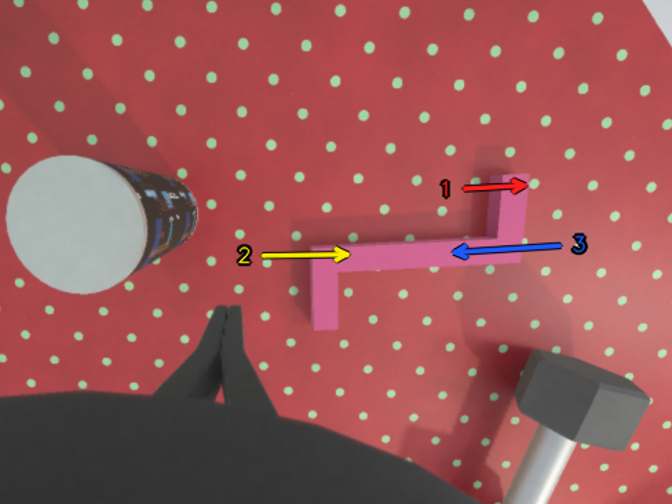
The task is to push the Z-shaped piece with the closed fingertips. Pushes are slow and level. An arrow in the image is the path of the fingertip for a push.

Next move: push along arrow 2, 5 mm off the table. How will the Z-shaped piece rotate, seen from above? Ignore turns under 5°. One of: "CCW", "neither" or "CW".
neither
